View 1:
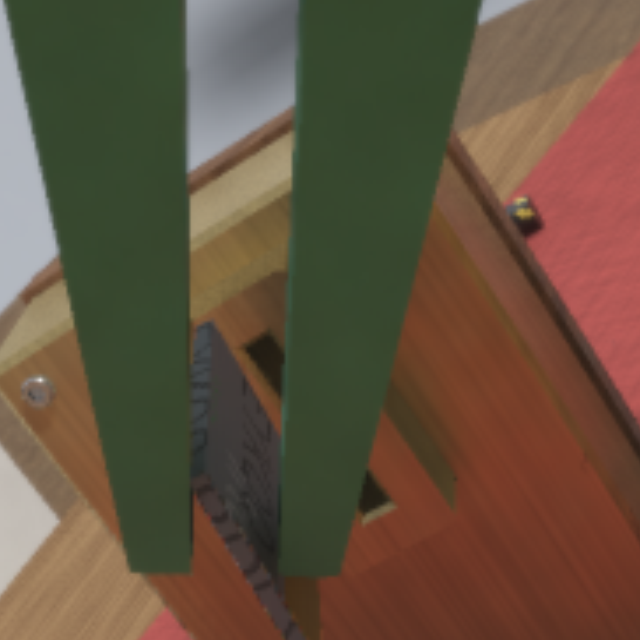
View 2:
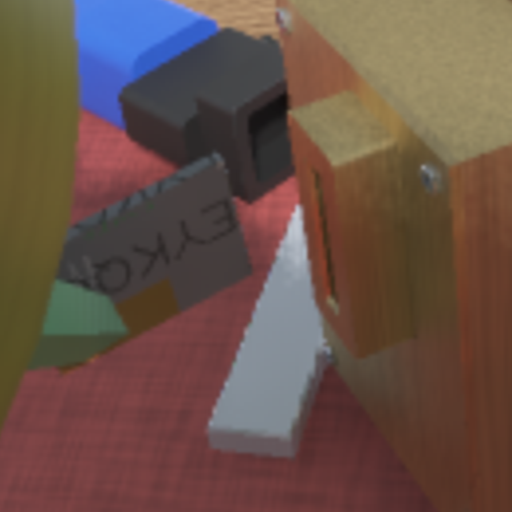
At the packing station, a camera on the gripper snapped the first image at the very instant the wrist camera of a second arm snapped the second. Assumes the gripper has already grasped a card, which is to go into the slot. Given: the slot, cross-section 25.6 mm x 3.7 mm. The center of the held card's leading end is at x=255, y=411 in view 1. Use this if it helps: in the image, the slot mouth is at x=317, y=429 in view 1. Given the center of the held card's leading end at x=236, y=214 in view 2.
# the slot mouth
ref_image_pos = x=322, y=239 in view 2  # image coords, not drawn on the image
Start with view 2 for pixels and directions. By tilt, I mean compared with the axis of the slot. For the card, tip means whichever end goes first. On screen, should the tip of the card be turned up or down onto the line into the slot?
down
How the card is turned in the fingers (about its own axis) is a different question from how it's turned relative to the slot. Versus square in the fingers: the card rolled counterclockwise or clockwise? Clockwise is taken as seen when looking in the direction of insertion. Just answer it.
counterclockwise
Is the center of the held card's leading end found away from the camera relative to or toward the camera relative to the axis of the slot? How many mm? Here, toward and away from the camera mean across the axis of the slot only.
5.8 mm toward
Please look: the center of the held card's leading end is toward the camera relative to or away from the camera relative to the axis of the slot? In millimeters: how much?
5.8 mm toward
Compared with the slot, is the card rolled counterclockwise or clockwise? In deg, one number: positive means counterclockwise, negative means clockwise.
-8
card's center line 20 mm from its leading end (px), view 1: x=256, y=507
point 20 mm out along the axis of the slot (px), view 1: x=301, y=511
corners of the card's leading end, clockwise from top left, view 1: x=195, y=326, x=212, y=318, x=312, y=492, x=296, y=499
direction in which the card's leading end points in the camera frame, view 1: [0.02, -0.53, 0.85]
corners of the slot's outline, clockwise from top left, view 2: x=308, y=163, x=318, y=176, x=337, y=311, x=326, y=297
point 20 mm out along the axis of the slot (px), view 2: x=197, y=286
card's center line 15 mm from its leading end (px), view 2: x=142, y=263
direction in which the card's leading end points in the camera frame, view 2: [0.83, -0.45, 0.33]
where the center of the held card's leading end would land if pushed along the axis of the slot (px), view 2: x=314, y=186
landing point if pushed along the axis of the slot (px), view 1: x=268, y=366
